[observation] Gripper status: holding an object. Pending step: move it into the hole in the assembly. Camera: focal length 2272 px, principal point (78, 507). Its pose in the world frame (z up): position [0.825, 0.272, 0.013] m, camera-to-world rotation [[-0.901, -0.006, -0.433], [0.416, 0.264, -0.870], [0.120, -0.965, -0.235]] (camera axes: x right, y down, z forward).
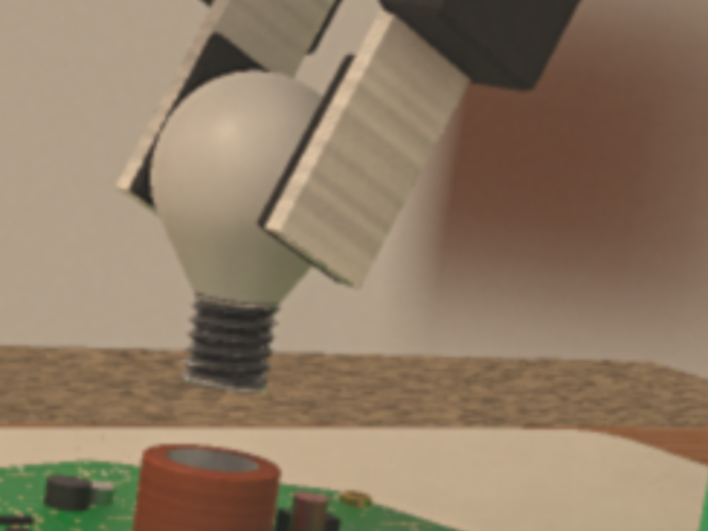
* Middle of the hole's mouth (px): (212, 459)
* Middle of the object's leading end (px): (224, 384)
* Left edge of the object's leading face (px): (181, 378)
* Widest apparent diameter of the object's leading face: 86 px
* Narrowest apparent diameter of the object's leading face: 15 px
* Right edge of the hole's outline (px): (258, 466)
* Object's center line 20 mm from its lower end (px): (242, 256)
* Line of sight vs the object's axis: 80°
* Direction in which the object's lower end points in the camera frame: [-0.13, 0.96, 0.23]
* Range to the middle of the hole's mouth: 35.3 cm
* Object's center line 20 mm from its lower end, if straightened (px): (241, 256)
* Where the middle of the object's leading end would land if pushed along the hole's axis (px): (213, 457)
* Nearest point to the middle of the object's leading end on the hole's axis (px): (222, 386)

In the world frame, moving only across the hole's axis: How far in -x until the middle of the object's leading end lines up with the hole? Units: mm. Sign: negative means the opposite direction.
-1.3

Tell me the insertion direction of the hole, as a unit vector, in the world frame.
[0.00, 0.00, -1.00]

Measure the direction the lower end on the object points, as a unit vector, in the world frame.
[0.01, 0.00, -1.00]

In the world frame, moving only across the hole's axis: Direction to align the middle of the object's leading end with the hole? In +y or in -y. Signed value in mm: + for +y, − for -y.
1.7

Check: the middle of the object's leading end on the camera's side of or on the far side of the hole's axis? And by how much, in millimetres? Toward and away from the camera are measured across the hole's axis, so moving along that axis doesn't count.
2.1 mm to the far side

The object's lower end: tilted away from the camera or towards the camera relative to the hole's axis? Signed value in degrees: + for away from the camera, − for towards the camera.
0
